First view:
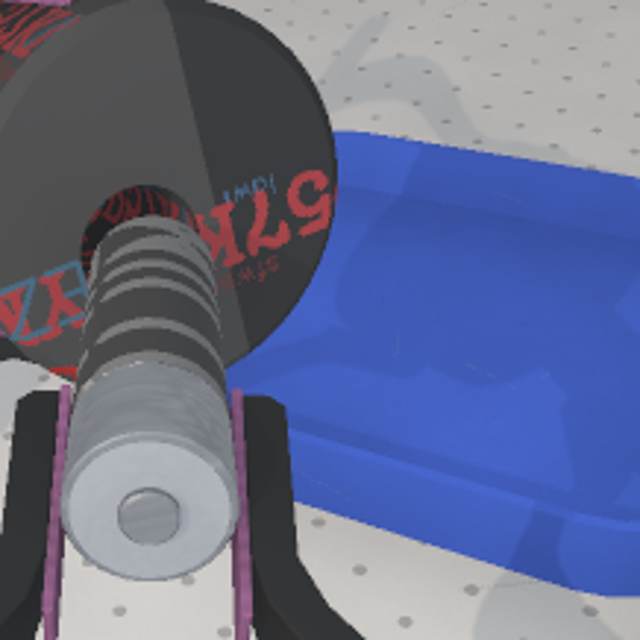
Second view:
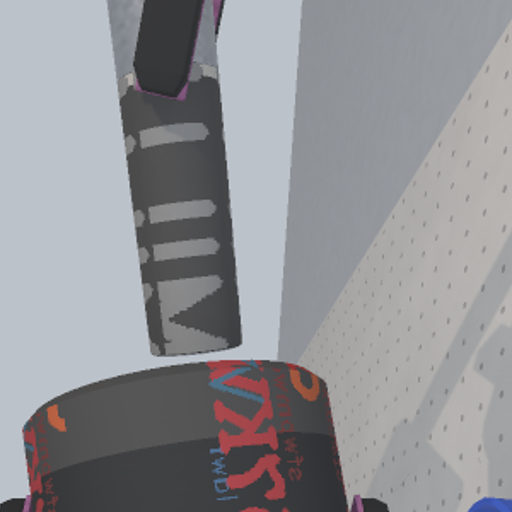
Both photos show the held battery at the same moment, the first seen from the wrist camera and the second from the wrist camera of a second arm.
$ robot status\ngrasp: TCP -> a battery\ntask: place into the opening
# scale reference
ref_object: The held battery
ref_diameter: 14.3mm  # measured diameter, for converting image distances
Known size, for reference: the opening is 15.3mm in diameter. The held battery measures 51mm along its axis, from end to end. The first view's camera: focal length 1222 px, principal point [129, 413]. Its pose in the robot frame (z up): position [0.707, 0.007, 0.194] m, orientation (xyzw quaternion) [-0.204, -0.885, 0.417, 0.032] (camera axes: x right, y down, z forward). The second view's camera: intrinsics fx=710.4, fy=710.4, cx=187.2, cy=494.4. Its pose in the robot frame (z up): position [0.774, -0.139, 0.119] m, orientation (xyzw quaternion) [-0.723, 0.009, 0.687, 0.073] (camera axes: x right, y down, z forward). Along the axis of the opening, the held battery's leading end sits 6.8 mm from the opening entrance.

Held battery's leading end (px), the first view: [152, 274]
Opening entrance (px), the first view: [141, 248]
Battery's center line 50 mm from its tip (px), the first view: [149, 512]
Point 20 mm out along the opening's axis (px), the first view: [209, 296]
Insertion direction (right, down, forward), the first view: [-0.35, -0.37, 0.86]
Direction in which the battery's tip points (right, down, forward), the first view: [0.02, -0.48, 0.88]
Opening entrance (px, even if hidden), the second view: [197, 396]
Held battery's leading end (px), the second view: [196, 350]
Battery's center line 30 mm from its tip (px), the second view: [174, 138]
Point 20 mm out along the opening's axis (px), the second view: [178, 274]
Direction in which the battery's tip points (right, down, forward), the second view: [0.11, 0.95, 0.28]
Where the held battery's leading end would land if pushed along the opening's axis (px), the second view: [203, 393]
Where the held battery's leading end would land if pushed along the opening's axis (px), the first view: [131, 258]
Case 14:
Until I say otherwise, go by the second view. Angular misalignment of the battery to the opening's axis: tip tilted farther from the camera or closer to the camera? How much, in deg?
Farther, 22°
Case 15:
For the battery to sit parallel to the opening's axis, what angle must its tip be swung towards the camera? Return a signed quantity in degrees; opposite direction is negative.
22
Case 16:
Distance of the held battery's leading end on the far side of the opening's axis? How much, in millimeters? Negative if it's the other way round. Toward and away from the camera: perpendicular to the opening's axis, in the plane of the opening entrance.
-1
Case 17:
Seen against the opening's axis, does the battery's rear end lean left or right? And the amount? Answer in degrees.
Right, 3°
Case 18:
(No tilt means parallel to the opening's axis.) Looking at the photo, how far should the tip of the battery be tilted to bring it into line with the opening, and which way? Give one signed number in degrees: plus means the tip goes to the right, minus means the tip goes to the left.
3°
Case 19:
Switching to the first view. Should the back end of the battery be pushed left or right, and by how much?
Right, 22°
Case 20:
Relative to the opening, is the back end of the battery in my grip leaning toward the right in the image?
No
